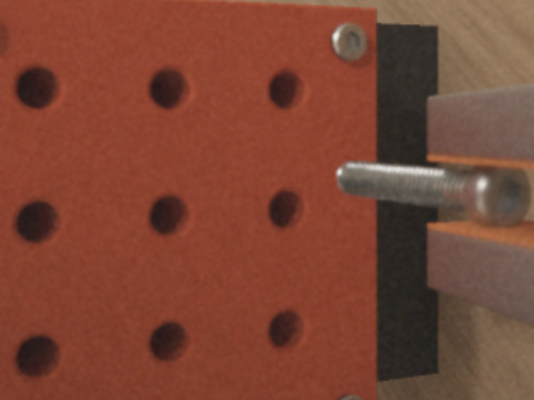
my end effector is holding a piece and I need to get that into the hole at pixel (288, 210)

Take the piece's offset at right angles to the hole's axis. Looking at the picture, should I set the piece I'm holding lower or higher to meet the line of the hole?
lower

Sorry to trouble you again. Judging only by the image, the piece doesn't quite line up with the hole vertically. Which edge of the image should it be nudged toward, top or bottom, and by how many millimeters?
Bottom, 6.0 mm

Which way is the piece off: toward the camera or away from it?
Away from the camera, 3.4 mm.

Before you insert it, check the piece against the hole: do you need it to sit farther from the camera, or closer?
Closer
